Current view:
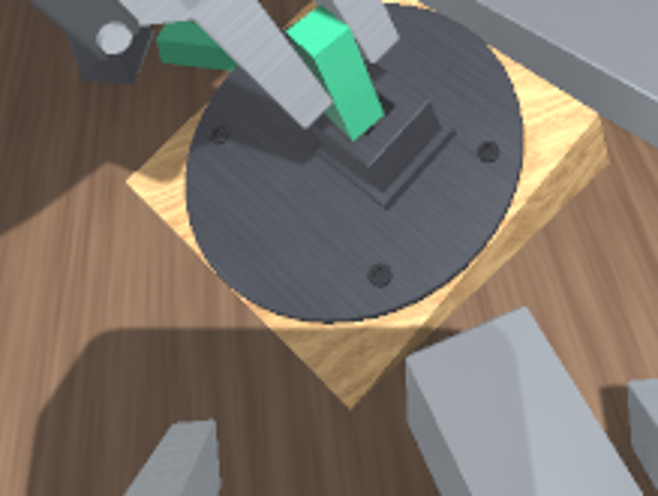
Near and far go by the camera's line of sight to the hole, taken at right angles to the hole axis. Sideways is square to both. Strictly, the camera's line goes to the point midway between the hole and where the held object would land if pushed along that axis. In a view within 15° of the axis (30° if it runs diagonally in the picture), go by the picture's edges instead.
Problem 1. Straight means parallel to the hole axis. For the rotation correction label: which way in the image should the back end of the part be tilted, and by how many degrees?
Left, 4°
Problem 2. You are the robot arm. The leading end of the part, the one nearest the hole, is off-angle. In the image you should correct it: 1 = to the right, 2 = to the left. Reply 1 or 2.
1
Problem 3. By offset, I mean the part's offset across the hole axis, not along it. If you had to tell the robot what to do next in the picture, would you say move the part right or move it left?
I'd say move it right.
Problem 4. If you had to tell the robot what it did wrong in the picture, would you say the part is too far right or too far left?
I'd say it's too far left.
